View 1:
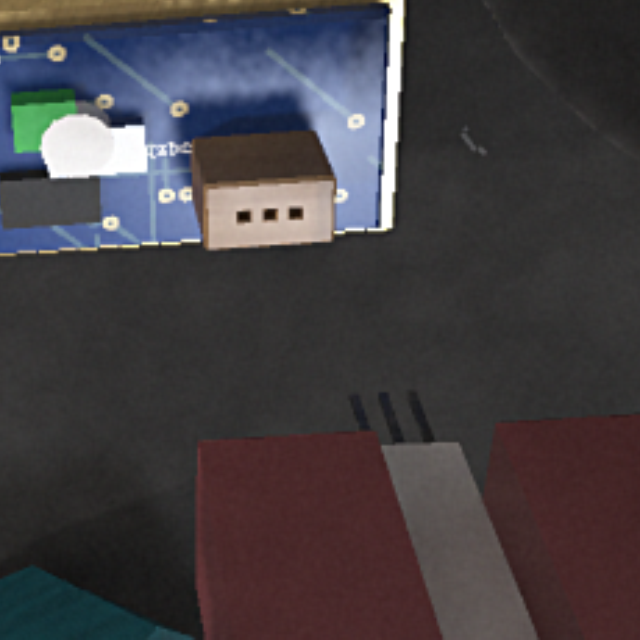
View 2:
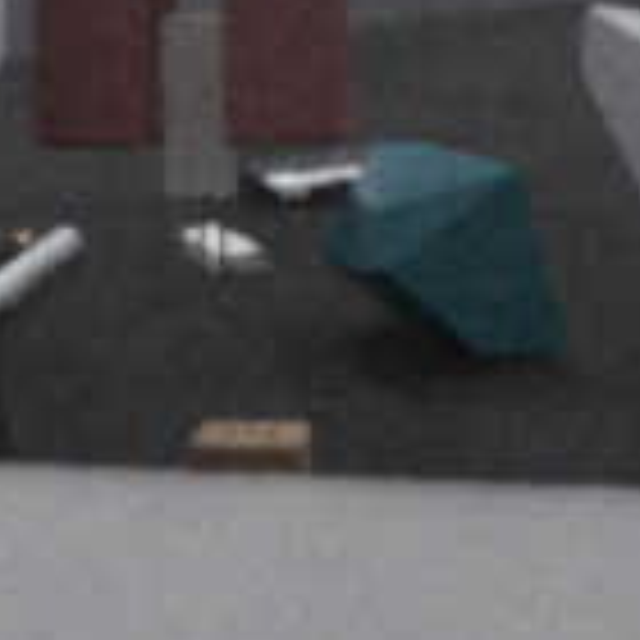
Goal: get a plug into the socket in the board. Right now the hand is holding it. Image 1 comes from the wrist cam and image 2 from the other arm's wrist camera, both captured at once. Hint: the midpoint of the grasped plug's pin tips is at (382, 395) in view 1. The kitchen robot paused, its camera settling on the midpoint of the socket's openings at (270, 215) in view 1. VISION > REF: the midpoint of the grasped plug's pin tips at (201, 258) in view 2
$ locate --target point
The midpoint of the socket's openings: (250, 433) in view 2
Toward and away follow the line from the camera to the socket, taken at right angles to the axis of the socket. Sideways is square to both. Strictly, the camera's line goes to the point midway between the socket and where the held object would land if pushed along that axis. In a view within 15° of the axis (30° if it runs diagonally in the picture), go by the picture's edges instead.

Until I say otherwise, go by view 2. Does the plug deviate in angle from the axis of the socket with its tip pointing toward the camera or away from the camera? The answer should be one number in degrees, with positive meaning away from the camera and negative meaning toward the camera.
2
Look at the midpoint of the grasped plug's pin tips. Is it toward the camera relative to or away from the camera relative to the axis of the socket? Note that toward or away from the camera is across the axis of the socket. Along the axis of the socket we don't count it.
Away
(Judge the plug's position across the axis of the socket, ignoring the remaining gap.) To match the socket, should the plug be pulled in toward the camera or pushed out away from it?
Pulled in
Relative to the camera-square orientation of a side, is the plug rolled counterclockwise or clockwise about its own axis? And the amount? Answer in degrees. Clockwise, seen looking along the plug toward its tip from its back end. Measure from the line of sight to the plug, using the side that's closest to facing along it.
Unclear from this view: probably between 20° clockwise and 26° counterclockwise. I'd look again from closer, or from another side.
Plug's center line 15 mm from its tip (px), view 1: (427, 522)
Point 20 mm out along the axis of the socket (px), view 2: (244, 257)
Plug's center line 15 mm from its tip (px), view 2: (200, 135)
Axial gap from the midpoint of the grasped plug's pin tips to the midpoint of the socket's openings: 18.5 mm
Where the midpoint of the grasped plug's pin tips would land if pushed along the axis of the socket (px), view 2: (206, 413)
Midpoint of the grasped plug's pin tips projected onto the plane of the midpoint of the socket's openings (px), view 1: (333, 267)
